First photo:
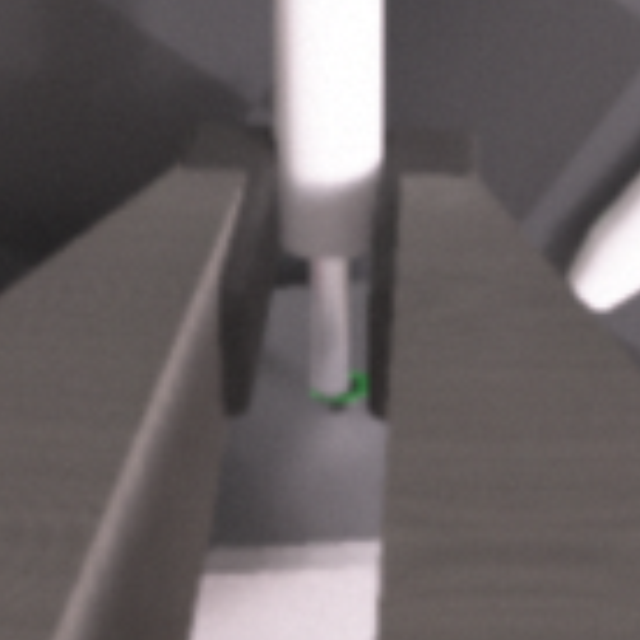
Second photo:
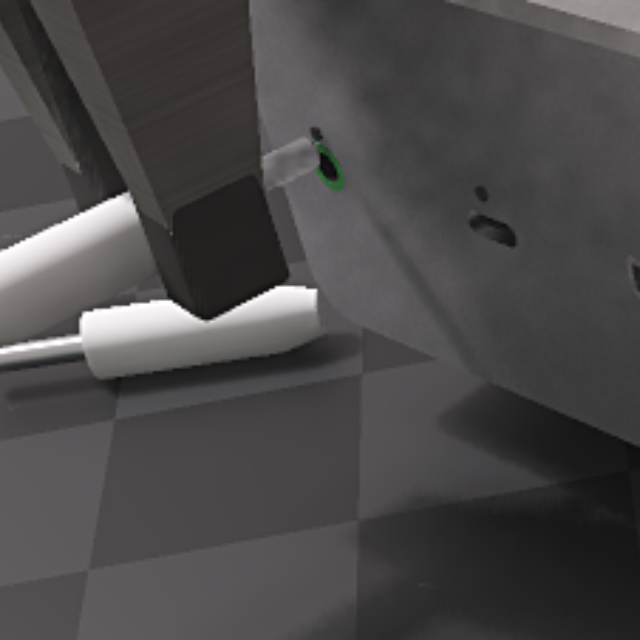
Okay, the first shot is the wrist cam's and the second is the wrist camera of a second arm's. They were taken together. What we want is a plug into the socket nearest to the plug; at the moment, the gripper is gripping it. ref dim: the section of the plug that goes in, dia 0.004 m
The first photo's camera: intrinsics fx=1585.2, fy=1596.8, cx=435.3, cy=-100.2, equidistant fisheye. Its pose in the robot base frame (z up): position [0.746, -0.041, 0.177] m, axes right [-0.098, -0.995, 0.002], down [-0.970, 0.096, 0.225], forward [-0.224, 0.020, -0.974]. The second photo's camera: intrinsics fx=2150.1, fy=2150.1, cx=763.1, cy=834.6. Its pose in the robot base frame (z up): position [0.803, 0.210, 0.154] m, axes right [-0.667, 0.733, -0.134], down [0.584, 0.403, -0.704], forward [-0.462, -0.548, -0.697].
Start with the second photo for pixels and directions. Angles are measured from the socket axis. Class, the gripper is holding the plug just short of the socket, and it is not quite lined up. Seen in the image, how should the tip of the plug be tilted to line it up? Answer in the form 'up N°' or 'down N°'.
up 3.5°
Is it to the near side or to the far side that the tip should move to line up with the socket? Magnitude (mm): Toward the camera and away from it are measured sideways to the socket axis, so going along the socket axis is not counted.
2.4 mm to the far side
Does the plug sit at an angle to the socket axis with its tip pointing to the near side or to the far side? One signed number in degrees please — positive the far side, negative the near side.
-5.7
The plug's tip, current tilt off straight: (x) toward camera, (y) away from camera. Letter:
x
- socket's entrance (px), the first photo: (341, 386)
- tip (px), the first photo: (330, 389)
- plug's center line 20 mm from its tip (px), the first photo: (328, 219)
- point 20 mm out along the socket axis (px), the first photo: (318, 220)
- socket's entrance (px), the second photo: (327, 167)
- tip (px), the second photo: (314, 150)
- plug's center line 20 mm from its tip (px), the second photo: (182, 214)
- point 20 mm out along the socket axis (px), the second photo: (208, 236)
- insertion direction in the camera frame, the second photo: [0.67, -0.58, 0.46]
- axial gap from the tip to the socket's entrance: 1.7 mm
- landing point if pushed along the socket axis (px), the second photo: (324, 144)
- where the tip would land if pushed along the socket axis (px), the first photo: (332, 403)
